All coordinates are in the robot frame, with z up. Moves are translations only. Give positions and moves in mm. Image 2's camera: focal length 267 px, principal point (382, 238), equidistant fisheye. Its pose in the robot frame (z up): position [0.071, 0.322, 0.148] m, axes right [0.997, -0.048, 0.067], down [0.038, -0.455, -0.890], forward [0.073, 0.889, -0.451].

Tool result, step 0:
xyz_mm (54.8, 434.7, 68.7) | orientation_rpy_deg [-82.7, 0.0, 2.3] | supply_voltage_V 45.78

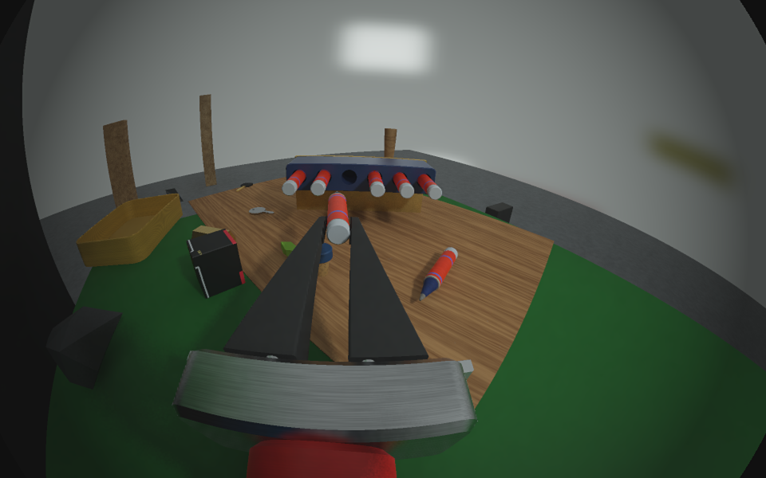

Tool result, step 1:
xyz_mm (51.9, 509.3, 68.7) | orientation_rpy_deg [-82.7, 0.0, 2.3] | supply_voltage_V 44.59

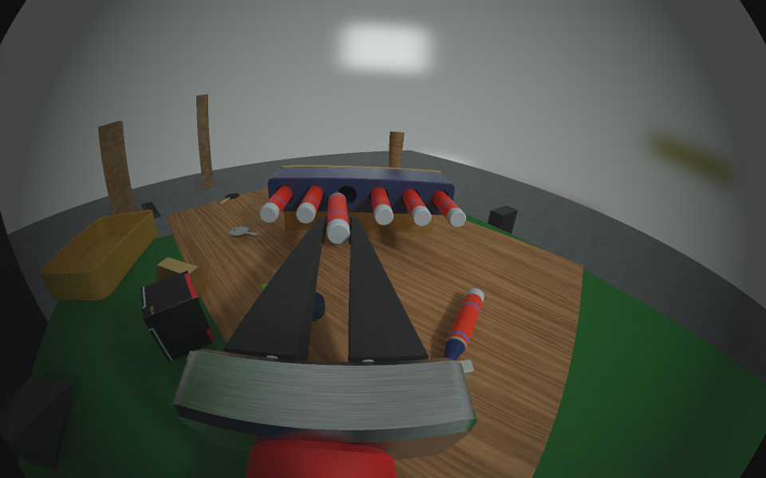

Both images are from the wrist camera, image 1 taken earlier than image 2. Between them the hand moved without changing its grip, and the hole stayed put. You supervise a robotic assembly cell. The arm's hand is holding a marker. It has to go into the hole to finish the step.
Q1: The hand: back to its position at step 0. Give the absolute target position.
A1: (54.8, 434.7, 68.7)
